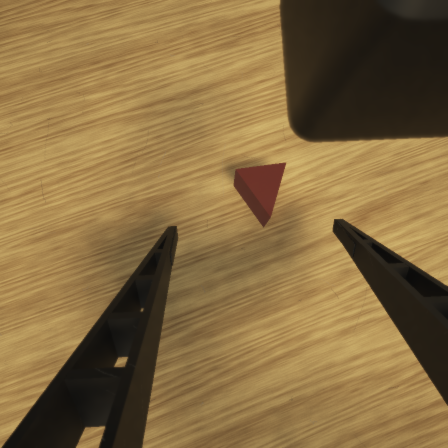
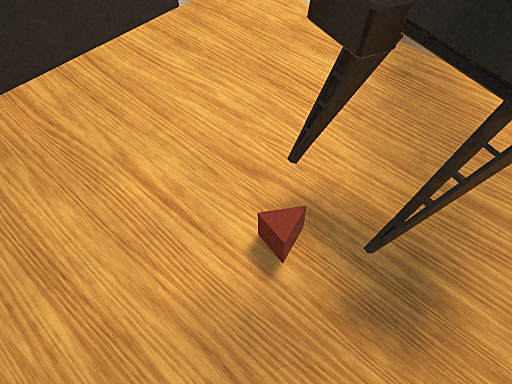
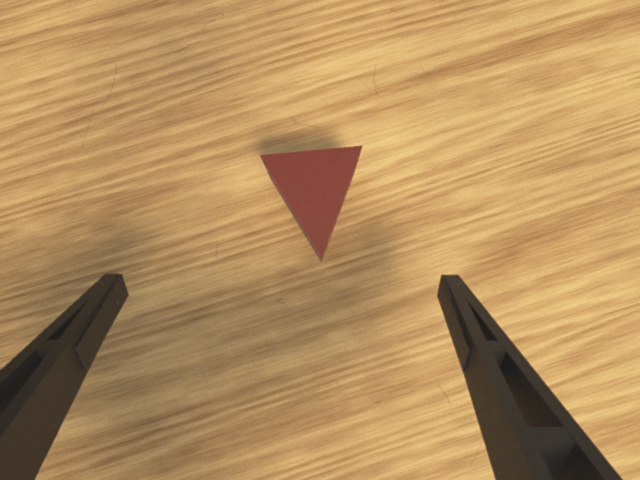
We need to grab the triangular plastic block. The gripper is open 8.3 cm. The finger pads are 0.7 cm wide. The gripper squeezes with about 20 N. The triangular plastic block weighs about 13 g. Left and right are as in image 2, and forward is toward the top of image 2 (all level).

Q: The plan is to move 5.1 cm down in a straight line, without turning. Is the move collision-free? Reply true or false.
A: false
